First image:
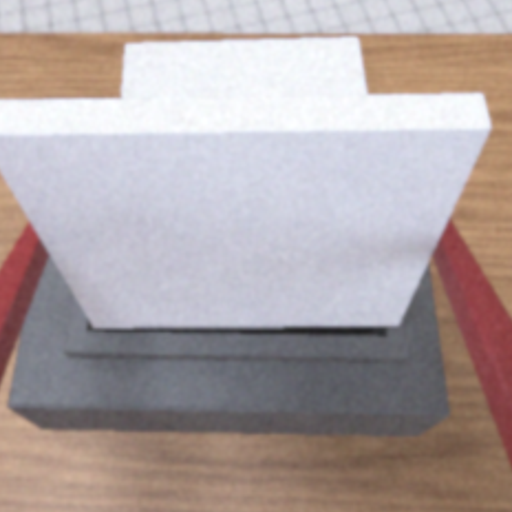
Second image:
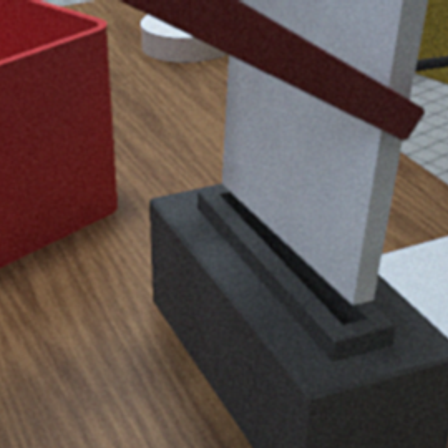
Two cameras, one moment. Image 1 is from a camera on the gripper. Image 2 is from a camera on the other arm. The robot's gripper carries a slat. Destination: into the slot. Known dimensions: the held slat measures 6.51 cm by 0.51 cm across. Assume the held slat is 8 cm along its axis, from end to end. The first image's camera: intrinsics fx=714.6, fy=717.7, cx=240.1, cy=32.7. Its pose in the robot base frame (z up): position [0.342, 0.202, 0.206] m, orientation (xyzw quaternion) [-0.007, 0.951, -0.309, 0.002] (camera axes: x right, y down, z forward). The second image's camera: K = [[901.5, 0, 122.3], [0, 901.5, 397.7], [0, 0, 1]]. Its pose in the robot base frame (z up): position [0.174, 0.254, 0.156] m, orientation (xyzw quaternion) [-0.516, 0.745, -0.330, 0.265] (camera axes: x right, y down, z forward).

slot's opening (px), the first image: [236, 319]
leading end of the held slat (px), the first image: [245, 314]
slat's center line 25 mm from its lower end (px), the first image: [242, 271]
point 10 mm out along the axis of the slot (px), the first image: [236, 306]
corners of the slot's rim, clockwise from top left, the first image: [89, 302], [384, 307], [387, 336], [85, 331]
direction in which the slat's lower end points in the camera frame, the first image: [0.03, 0.63, 0.78]
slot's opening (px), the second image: [285, 249]
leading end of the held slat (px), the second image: [289, 236]
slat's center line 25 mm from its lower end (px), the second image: [300, 134]
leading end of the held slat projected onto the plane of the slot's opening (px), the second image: [288, 253]
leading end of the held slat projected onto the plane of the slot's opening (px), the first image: [245, 320]
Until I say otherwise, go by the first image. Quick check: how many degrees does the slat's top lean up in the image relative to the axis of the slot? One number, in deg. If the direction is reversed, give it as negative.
+3
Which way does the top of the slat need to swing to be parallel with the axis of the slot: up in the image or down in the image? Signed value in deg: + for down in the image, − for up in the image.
+3
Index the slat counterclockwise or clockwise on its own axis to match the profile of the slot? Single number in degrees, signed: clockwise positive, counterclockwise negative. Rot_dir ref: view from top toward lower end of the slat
+1
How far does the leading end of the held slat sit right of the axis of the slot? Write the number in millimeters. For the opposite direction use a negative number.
+1.9
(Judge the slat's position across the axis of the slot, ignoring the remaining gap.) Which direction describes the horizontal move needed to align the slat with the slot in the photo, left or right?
Left
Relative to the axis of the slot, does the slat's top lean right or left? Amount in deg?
1° left
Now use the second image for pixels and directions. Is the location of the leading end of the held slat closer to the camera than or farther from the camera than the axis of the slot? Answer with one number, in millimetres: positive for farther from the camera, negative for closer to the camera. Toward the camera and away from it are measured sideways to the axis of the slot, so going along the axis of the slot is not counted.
-1.8
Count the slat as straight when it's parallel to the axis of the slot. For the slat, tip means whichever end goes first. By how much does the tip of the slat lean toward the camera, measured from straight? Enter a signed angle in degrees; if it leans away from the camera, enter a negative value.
3°
